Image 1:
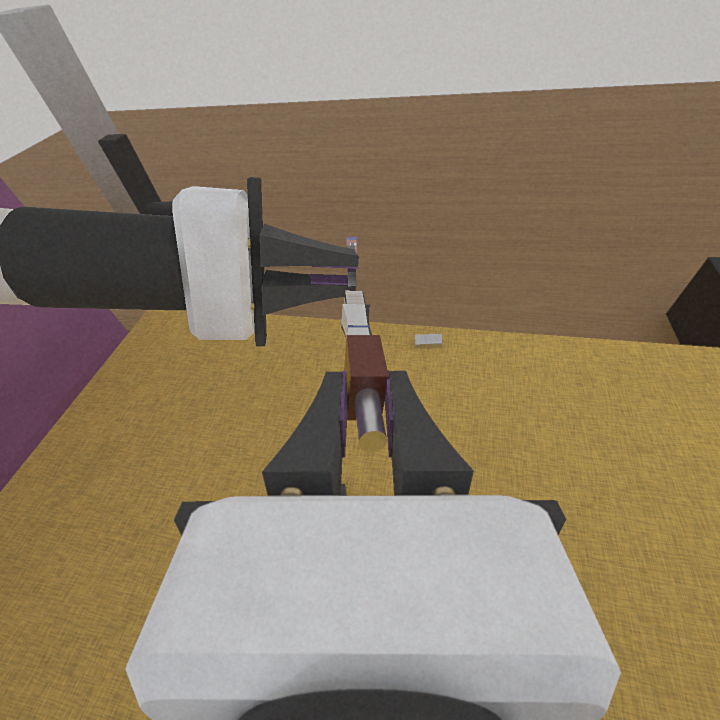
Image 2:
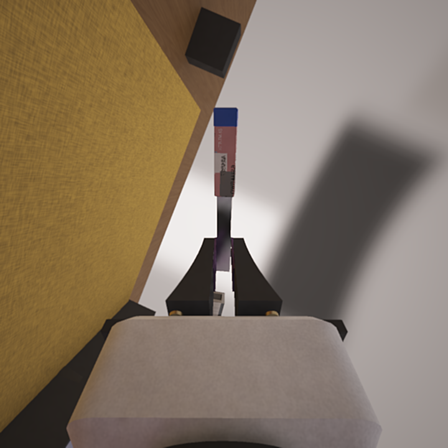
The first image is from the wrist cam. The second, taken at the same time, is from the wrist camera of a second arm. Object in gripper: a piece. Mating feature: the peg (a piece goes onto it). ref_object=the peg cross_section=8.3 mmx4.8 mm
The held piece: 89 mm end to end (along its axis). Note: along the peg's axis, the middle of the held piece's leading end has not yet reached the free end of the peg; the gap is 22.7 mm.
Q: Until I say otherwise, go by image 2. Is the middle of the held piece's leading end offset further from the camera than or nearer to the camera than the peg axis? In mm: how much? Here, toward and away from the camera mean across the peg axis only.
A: further, 1.0 mm
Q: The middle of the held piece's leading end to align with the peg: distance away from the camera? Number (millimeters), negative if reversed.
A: -1.0
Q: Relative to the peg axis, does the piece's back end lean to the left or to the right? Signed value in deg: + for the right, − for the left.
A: -10.0
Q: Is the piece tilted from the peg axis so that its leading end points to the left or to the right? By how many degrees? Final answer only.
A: right, 10.0°
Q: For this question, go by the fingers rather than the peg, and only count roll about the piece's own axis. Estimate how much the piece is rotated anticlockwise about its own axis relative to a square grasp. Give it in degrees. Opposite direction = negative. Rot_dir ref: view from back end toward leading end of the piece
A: -5.6
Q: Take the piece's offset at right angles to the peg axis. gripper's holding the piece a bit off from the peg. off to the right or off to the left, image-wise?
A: to the left
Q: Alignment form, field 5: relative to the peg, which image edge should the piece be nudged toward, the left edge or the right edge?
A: Right edge
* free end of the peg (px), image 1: (352, 279)
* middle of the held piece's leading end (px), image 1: (353, 301)
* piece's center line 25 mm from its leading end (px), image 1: (357, 329)
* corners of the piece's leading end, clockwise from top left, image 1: (344, 290), (363, 290), (361, 312), (343, 312)
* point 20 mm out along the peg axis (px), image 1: (352, 290)
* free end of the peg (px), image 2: (223, 269)
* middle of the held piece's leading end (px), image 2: (215, 296)
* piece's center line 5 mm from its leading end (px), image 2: (214, 301)
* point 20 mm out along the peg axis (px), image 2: (223, 294)
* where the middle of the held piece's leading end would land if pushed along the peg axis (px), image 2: (215, 268)
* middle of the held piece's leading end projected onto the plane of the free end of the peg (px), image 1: (353, 287)
